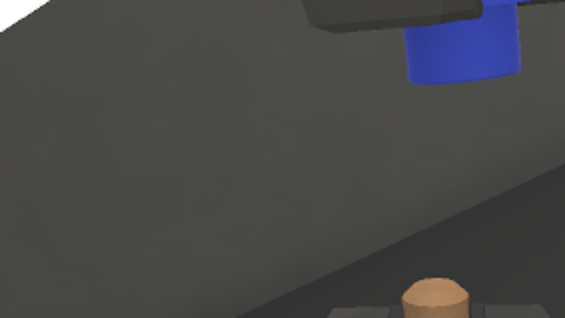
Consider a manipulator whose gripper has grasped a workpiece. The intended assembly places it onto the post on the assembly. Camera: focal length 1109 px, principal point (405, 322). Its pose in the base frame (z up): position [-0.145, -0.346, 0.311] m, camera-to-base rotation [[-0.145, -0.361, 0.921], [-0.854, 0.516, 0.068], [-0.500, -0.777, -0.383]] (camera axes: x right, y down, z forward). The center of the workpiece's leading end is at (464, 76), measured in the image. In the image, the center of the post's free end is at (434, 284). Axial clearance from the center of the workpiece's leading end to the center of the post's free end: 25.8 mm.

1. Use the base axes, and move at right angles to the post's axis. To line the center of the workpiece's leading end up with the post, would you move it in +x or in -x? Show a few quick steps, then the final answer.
Move right ≈ -4.5 mm, along [-0.17, -0.87, -0.46]
Move away from the camera ≈ 0.5 mm, along [0.98, -0.14, -0.11]
x: -4.5 × -0.17 + 0.5 × 0.98 = 1.3 mm
=> +x

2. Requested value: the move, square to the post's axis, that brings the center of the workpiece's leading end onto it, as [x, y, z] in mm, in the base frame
[1.3, 3.9, 2.0]

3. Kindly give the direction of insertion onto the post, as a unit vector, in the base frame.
[-0.04, 0.47, -0.88]

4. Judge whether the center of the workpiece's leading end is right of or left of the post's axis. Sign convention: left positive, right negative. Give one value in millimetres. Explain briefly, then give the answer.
Leading end at (464, 76), post at (434, 284)
Gap along the axis ≈ 25.8 mm
Pushed straight on, it lands at (470, 284)
Its miss has a component of 35.6 px right
Scale that way ≈ 7.91 px/mm
Offset = 35.6 / 7.91 = 4.5 mm
=> -4.5

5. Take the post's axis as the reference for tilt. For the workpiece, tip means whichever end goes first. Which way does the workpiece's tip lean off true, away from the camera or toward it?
Toward

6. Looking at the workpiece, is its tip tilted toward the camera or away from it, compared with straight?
toward

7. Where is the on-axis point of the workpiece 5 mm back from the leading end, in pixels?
(461, 33)

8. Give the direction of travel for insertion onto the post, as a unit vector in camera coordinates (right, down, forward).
[0.04, 0.94, 0.34]

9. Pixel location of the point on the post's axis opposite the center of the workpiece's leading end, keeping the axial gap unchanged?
(427, 77)

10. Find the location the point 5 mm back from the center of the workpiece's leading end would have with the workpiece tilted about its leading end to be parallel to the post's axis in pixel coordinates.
(463, 33)

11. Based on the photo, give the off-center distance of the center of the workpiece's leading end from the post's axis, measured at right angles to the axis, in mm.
4.5
